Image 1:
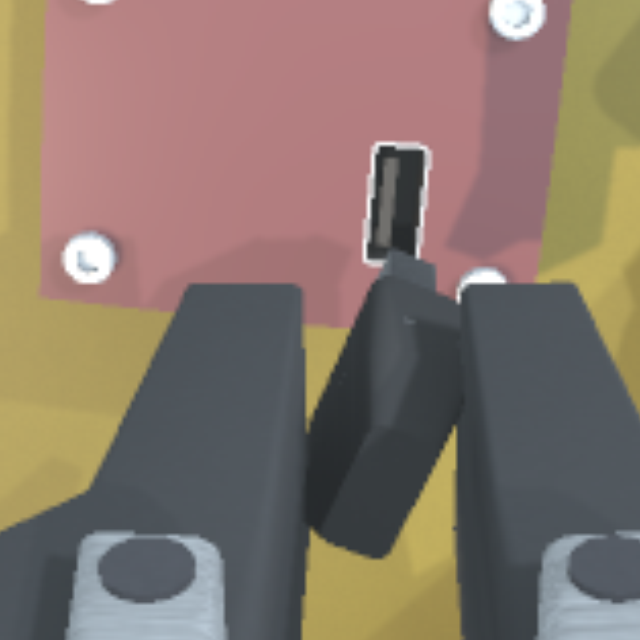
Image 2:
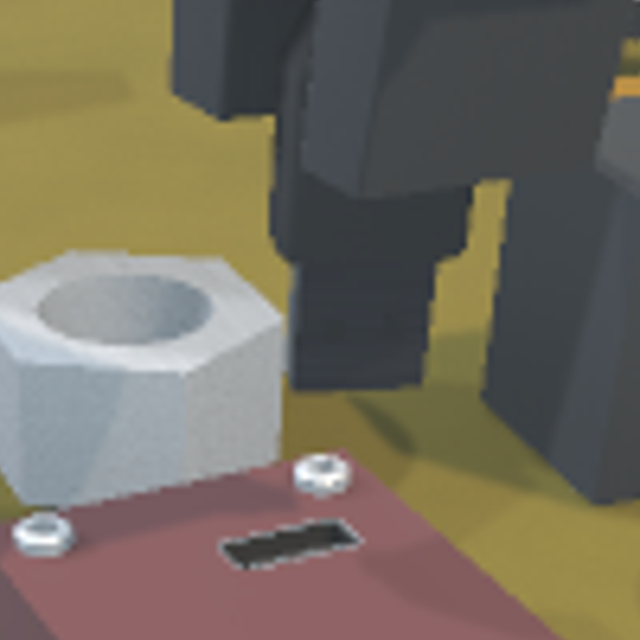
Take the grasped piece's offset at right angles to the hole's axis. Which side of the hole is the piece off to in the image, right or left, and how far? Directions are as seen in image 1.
Left, 1.2 mm
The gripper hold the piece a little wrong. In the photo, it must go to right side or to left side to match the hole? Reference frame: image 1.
Right side
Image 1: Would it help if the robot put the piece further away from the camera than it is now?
No
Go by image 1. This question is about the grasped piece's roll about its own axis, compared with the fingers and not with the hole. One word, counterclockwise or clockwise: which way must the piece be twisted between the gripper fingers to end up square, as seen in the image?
counterclockwise
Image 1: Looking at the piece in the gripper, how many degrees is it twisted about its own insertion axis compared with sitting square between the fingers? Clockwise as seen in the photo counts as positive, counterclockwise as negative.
22°
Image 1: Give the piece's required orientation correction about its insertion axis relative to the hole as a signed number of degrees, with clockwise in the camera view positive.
-17°
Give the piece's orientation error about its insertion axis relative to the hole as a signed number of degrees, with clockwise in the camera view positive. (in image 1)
17°
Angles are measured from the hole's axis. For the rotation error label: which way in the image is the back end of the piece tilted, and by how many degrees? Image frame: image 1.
Left, 2°
